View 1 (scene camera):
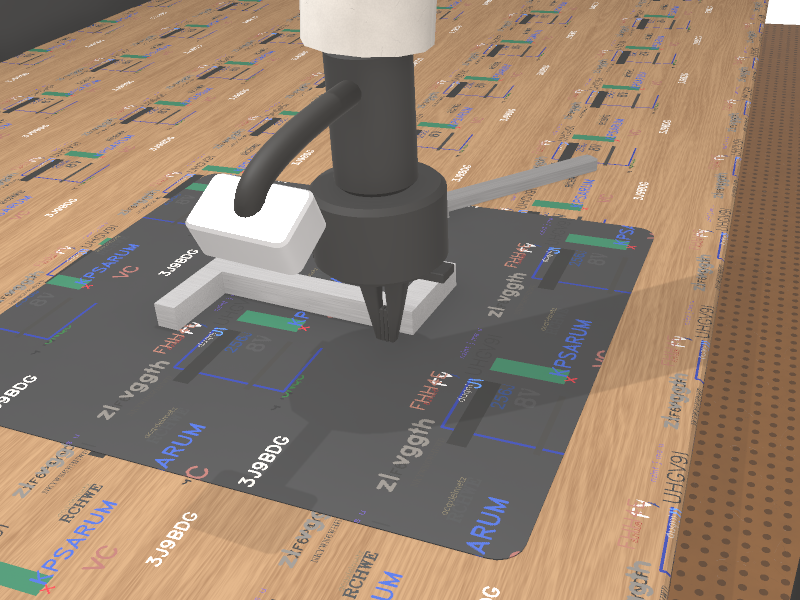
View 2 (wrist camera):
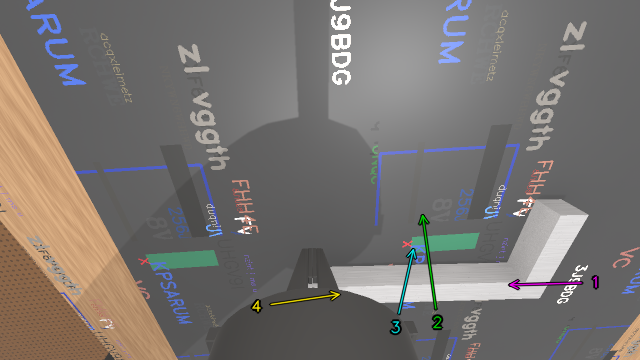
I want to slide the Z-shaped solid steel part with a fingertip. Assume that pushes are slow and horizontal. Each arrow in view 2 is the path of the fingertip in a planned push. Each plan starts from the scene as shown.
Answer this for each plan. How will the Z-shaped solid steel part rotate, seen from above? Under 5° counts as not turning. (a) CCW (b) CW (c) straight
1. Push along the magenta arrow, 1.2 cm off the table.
c
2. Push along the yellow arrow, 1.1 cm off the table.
c
